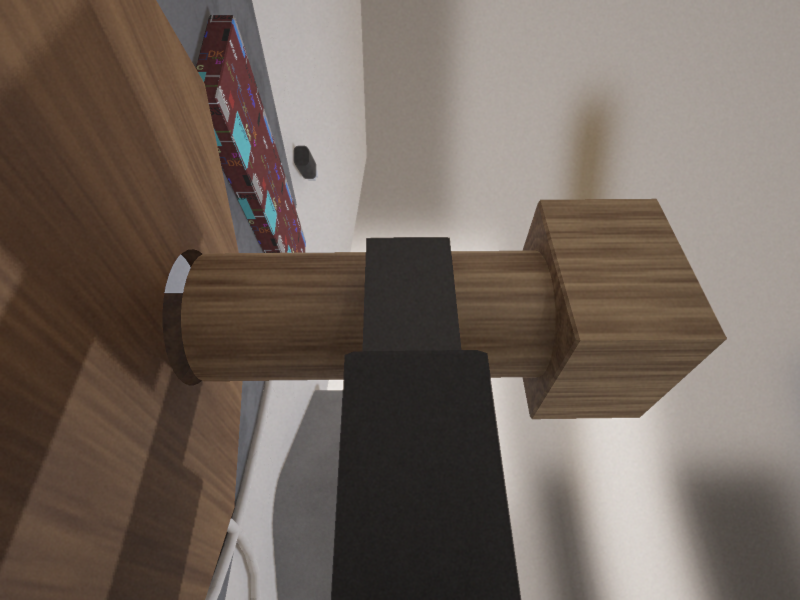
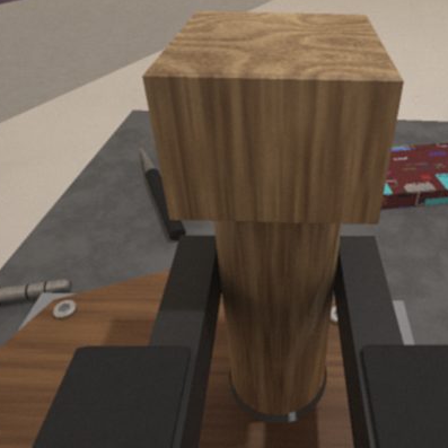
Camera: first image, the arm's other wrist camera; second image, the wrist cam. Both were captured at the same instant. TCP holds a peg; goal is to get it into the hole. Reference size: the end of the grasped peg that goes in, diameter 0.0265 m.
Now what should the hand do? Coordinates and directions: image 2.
It's lined up and straight, so slide it straight in.
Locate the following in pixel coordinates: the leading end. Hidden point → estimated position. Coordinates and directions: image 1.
(210, 317)
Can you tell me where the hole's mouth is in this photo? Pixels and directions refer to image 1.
(195, 316)
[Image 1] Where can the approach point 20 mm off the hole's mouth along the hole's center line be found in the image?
(292, 315)
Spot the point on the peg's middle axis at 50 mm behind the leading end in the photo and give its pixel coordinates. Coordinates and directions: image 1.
(449, 314)
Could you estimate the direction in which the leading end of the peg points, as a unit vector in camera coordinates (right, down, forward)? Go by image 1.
[-1.00, 0.01, -0.01]
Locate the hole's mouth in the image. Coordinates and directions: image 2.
(278, 372)
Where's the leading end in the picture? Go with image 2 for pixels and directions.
(277, 366)
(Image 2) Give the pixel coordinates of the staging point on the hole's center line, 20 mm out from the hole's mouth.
(278, 329)
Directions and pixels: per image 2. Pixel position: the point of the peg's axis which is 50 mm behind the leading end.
(277, 235)
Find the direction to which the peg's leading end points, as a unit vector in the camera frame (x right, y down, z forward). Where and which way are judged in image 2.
[-0.02, 0.82, 0.57]
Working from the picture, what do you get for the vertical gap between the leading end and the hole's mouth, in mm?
3.0 mm
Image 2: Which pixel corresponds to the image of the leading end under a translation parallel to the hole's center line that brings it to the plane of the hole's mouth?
(277, 372)
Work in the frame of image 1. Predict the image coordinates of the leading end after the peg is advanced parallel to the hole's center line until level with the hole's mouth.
(195, 317)
